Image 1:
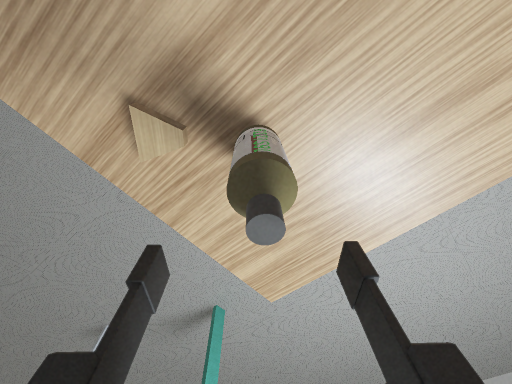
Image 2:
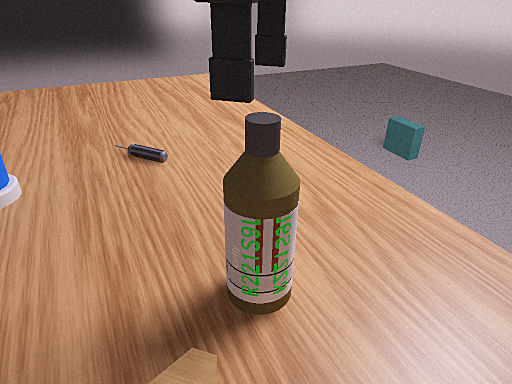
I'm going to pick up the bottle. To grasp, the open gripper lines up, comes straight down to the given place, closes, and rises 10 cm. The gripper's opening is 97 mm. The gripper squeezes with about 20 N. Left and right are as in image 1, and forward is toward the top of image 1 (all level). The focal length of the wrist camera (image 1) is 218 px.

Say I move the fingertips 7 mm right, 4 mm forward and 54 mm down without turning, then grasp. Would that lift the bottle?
Yes.
